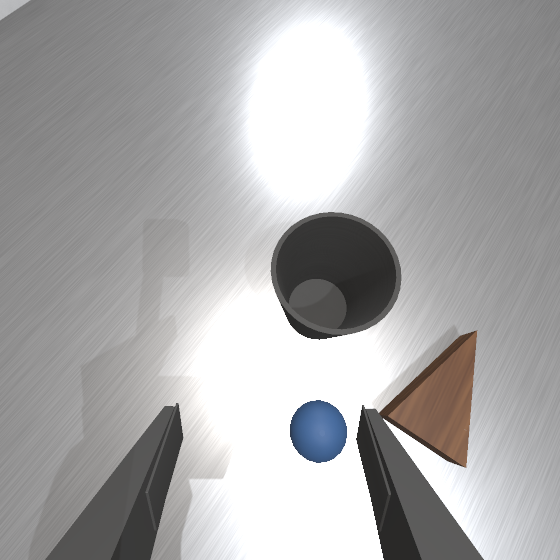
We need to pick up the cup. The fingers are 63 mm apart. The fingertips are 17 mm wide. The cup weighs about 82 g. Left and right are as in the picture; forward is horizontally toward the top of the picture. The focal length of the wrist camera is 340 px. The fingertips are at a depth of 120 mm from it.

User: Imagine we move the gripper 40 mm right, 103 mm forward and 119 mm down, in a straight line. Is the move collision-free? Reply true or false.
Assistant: false

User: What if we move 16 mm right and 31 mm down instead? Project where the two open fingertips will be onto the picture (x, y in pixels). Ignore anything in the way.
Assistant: [234, 416] and [376, 417]
